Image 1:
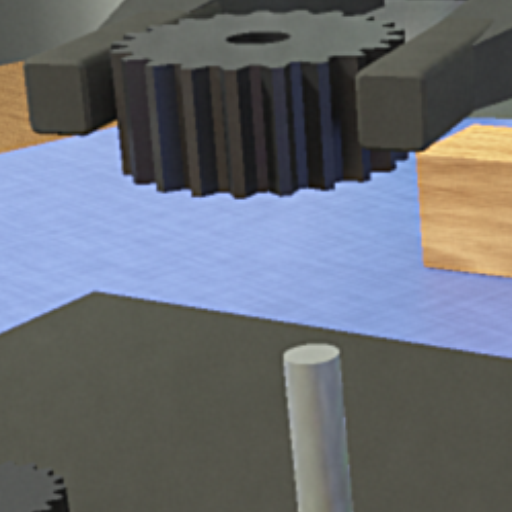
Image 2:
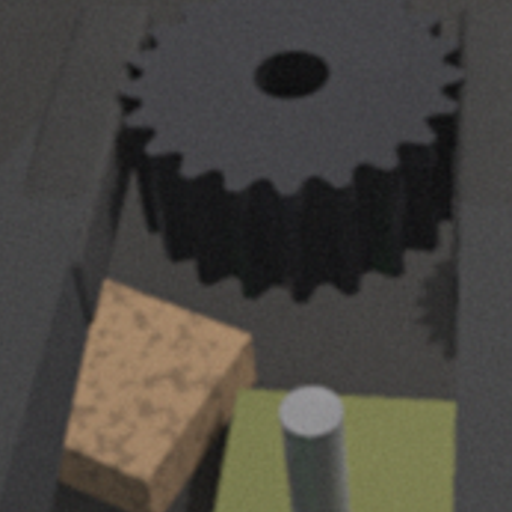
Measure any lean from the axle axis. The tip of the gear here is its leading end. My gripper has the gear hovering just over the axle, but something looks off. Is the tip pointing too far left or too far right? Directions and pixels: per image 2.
Too far right.
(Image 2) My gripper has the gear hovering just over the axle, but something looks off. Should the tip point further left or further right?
Further left.
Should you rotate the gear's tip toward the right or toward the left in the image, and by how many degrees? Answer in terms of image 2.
Toward the left, 2°
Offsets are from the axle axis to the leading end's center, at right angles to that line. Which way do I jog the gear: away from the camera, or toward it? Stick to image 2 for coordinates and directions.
toward
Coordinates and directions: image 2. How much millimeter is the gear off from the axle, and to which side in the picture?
1.0 mm to the right
